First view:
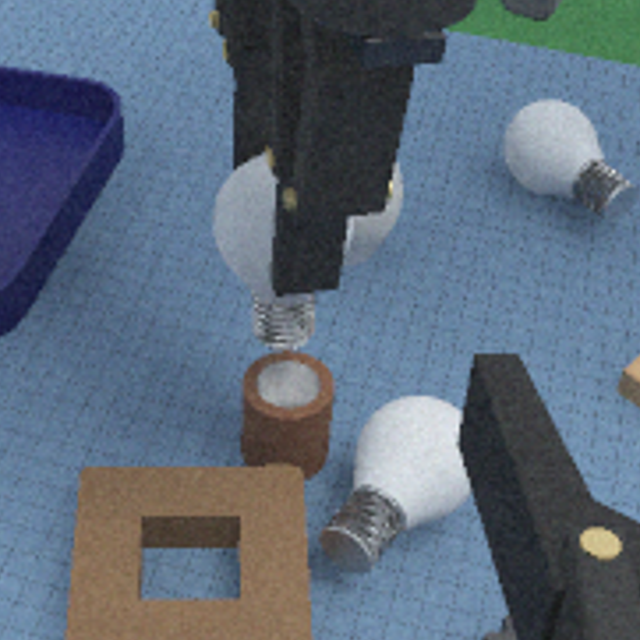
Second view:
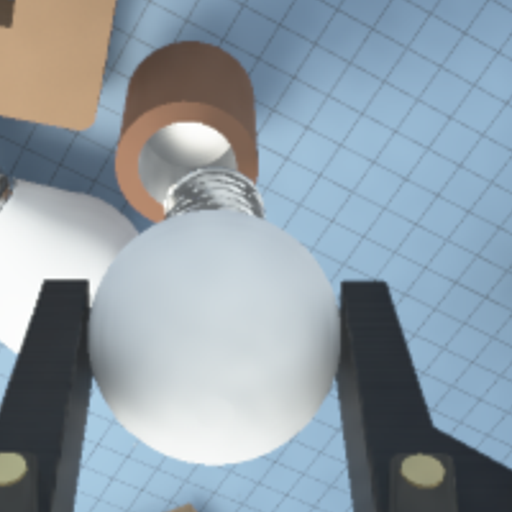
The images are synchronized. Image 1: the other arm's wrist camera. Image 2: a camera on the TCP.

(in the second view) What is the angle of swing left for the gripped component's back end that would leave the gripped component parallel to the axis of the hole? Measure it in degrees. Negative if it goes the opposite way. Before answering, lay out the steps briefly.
Leading end at (214, 209)
50 mm back along its center line: (214, 388)
If it were straight, that would be at (213, 399)
The difference has a component of 0.2 px right
At about 7.71 px/mm, that's 0.2 / 7.71 = 0.0 mm
Its back end leans asin(0.0 / 50) = 0° that way
=> 0
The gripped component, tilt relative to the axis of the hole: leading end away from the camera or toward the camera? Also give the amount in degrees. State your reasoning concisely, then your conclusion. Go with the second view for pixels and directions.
If it were straight, the gripped component would be seen about 30° from end-on
It's seen about 28° from end-on
Its back end leans 30 - 28 = 2° toward the camera, so its leading end points away from the camera
=> Away, 2°
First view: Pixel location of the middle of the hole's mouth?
(288, 384)
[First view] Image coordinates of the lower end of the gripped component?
(283, 329)
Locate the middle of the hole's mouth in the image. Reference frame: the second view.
(187, 167)
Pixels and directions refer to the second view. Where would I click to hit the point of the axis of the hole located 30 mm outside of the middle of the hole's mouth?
(182, 255)
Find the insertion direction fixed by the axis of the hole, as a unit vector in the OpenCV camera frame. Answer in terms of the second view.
[0.00, -0.53, 0.85]
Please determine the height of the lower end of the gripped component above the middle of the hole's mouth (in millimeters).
16.5 mm
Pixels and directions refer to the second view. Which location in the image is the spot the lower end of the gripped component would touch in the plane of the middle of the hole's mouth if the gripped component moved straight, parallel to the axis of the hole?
(215, 164)
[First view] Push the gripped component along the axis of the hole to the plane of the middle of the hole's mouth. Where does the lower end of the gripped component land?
(281, 371)
